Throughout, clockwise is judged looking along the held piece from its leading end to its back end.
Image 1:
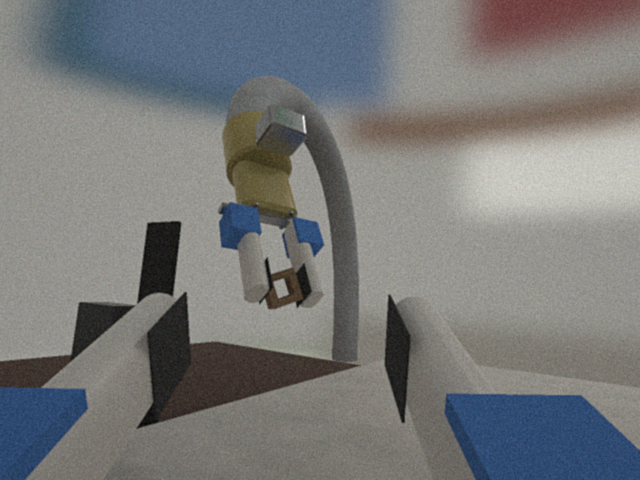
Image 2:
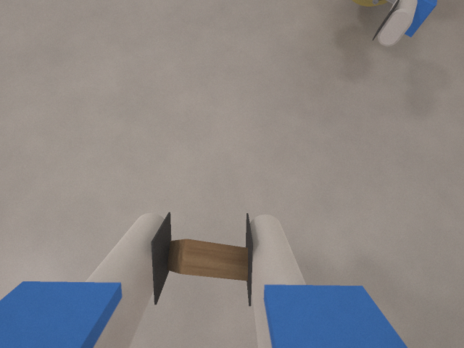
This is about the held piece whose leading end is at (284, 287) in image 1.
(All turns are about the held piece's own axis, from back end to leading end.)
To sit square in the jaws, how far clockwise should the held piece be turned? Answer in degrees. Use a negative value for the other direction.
23.4
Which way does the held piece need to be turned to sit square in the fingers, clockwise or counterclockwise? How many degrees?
Clockwise, 23.4°
